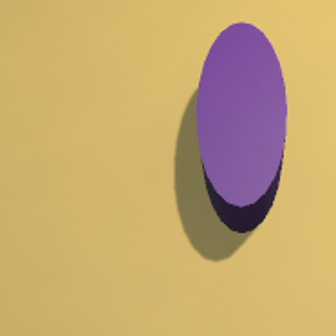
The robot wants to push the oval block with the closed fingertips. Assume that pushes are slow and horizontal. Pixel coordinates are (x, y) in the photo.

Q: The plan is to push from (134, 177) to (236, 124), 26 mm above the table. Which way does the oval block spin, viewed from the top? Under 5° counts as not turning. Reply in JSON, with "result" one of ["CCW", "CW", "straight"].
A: {"result": "straight"}
